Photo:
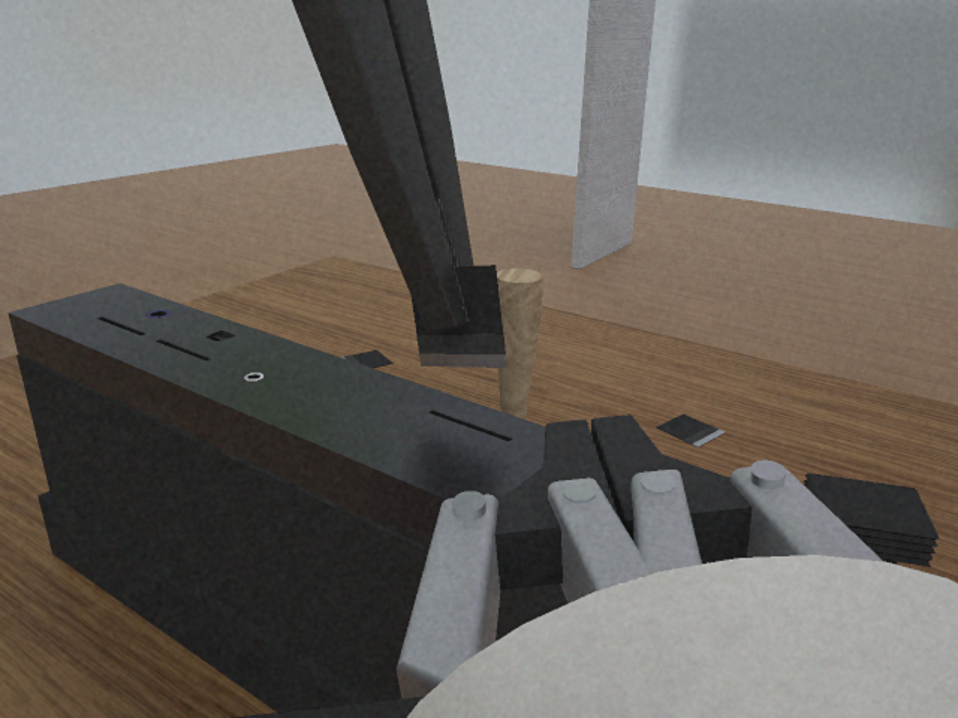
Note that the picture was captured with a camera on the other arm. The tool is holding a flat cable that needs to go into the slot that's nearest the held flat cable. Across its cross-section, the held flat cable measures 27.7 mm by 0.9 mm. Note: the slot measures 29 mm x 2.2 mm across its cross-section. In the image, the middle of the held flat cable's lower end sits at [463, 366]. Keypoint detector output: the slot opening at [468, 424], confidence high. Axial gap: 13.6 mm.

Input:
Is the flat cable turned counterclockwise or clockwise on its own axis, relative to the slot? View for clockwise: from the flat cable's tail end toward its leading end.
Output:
Counterclockwise
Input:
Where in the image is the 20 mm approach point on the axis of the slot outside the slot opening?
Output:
[469, 361]
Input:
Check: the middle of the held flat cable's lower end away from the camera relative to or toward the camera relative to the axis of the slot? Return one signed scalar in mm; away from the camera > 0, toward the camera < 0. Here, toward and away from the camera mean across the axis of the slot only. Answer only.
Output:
+10.7
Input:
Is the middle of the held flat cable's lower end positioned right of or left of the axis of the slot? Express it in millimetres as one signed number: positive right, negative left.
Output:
-1.9
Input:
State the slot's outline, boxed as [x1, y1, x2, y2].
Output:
[427, 409, 512, 441]
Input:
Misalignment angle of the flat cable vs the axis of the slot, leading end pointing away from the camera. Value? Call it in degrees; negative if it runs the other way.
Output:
-6
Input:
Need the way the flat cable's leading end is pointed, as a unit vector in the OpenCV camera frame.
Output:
[0.11, 0.95, 0.30]
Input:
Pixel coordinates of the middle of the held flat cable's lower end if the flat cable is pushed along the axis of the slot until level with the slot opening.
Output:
[462, 407]
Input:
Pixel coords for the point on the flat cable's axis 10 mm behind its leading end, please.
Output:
[459, 334]
